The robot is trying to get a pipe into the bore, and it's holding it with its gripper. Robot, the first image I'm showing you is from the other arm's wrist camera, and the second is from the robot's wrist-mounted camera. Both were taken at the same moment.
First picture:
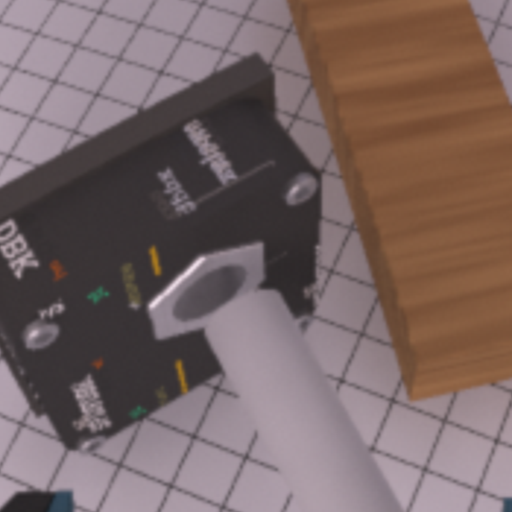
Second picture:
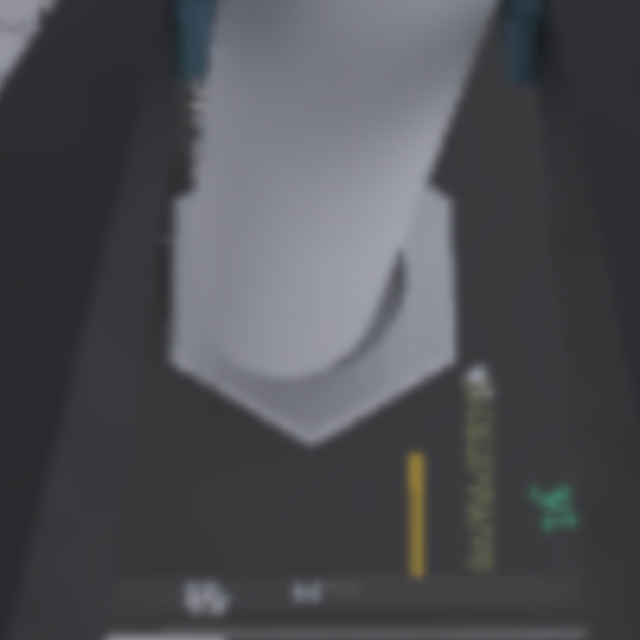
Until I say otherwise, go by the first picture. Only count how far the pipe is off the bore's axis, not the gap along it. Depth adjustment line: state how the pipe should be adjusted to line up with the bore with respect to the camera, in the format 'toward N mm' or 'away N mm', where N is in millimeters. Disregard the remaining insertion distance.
away 2 mm

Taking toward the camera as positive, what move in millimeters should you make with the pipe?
-2 mm

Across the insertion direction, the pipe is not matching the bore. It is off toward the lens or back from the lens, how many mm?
Toward the lens, 2 mm.

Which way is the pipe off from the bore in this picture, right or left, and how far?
Right, 3 mm

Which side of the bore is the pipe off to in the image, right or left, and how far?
Right, 3 mm

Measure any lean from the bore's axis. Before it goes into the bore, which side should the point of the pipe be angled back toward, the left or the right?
It should be angled back toward the left.

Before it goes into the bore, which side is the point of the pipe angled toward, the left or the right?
It's angled toward the right.

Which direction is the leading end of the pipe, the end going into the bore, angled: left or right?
right
